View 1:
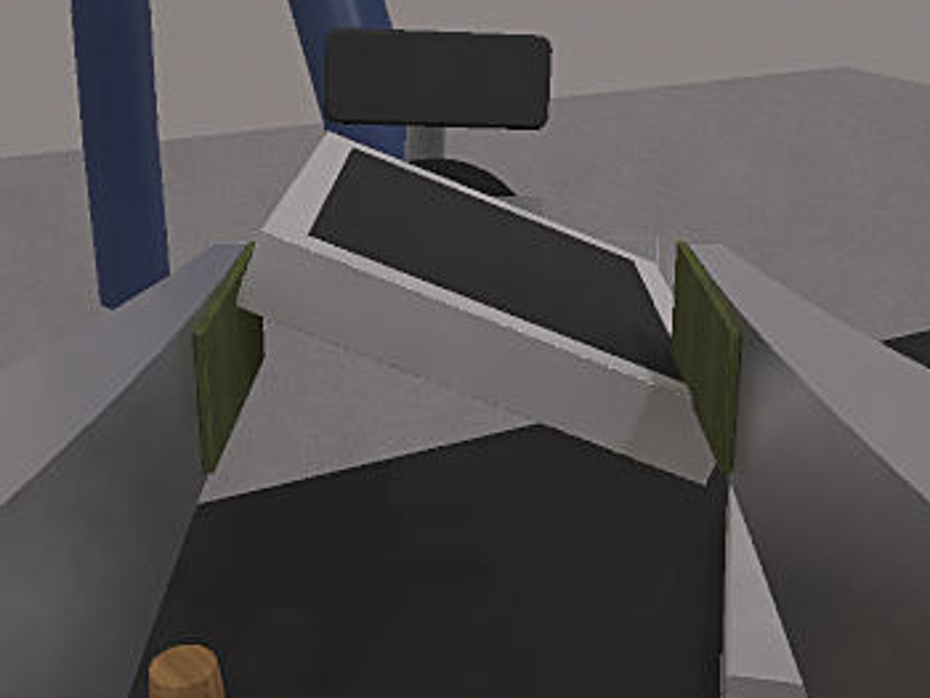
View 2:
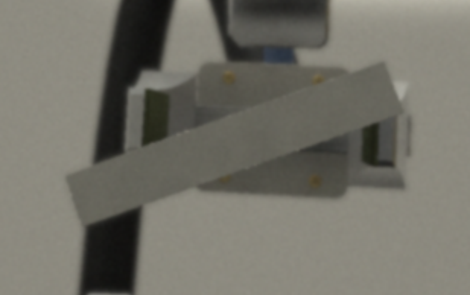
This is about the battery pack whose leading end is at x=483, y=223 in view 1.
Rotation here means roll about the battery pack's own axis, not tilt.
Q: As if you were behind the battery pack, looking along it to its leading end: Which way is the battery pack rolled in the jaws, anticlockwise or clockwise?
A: Clockwise
